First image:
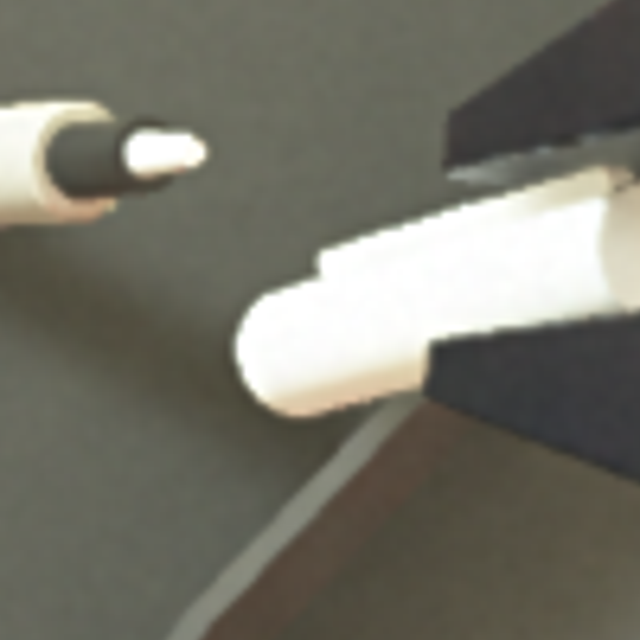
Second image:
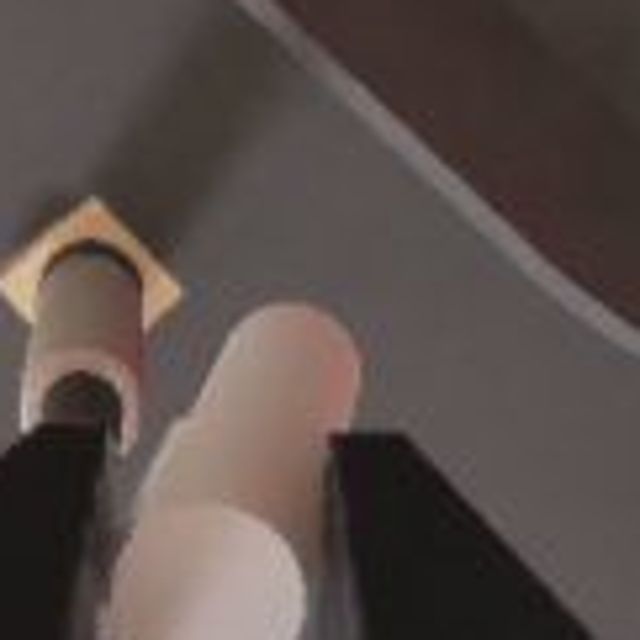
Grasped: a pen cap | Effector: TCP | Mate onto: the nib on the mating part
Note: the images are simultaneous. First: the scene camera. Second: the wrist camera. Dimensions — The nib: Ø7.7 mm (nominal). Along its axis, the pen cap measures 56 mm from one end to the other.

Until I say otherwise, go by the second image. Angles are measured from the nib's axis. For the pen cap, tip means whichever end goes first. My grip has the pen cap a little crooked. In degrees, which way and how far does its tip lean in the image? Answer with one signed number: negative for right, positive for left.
-8.5°

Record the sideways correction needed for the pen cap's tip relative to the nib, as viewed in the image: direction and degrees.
Left, 8.5°

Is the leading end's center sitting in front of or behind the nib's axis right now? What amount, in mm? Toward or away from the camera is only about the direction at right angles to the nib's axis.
in front, 9 mm

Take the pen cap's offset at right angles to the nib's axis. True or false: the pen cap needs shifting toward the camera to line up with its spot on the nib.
False

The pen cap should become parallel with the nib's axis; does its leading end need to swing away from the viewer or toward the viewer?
toward

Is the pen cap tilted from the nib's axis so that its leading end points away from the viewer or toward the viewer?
away
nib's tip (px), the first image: [192, 151]
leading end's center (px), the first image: [292, 354]
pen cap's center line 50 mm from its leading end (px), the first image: [608, 264]
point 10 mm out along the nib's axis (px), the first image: [245, 147]
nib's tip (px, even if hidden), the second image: [76, 486]
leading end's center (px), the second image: [290, 370]
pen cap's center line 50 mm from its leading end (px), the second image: [220, 563]
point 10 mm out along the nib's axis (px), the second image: [74, 525]
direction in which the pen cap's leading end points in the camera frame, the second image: [0.09, -0.19, 0.98]
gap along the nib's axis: 3 mm
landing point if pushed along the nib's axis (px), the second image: [288, 361]
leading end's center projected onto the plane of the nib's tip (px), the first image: [276, 354]

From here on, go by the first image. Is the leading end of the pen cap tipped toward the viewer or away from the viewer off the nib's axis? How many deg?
toward, 2.8°

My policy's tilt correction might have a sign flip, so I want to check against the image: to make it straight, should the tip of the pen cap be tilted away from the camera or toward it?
The tip should be tilted away from the camera.
